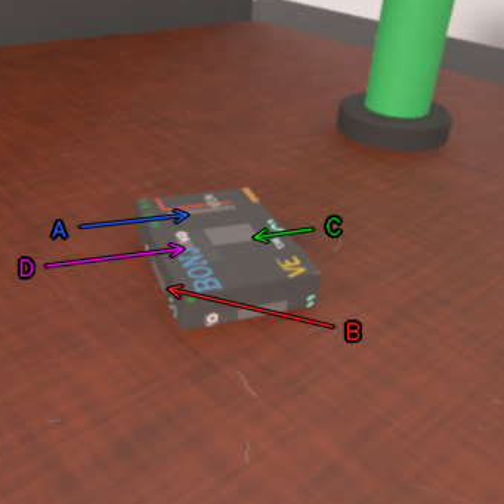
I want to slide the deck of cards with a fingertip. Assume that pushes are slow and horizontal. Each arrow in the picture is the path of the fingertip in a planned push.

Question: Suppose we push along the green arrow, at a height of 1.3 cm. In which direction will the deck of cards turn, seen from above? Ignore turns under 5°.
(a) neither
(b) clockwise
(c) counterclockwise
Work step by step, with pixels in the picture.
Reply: The push goes from [312, 229] to [254, 237].
In the picture, it goes mostly left.
The center of mass is at [219, 249]. Projected to the push's height, it's at [219, 242].
The push's line passes through the center of mass.
Pushing left, through the center of mass, slides it with almost no turn.
Answer: a
